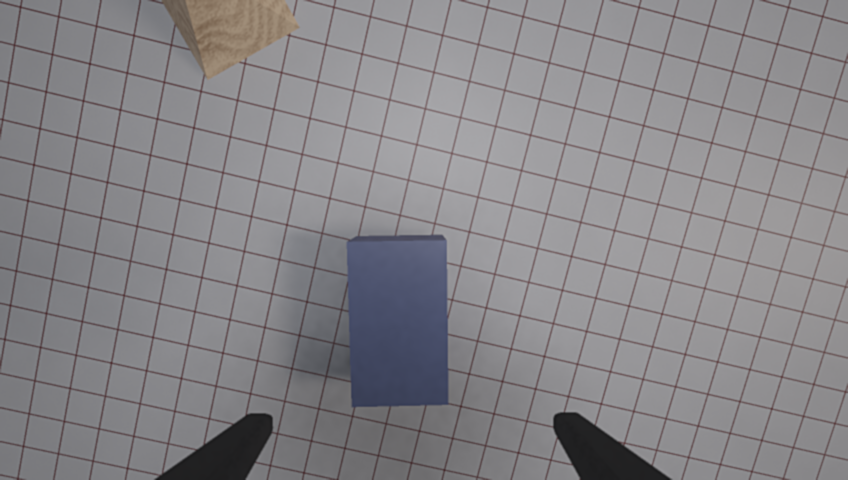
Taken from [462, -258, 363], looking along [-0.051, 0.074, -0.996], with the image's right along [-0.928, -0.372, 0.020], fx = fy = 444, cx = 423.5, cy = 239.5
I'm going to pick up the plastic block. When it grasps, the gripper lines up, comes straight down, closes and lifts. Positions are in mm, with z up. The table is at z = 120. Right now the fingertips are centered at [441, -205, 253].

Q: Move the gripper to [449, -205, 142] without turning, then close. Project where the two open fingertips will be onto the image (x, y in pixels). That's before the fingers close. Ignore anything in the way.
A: [328, 307] and [471, 307]

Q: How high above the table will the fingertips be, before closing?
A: 22 mm

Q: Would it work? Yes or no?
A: Yes
